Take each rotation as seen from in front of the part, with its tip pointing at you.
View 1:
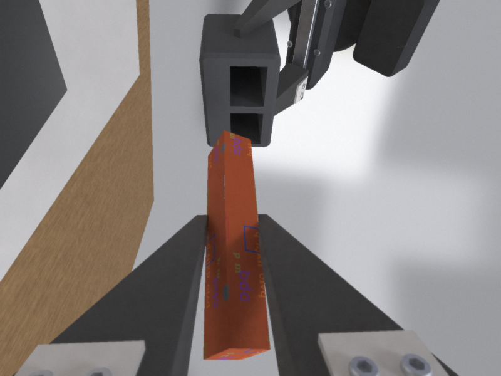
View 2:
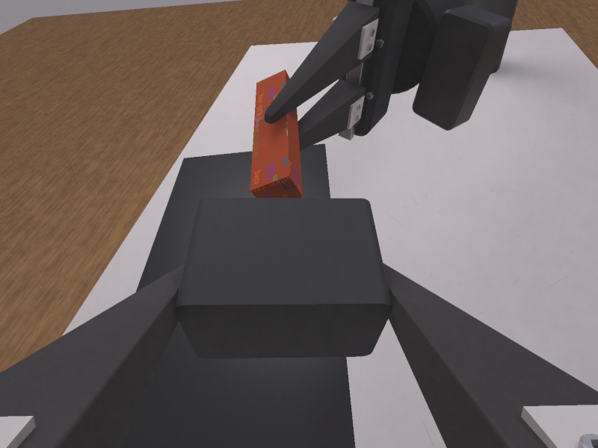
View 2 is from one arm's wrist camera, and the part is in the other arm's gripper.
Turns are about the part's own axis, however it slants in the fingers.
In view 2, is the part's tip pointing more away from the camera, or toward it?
Toward
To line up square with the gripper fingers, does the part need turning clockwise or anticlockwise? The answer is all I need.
Clockwise
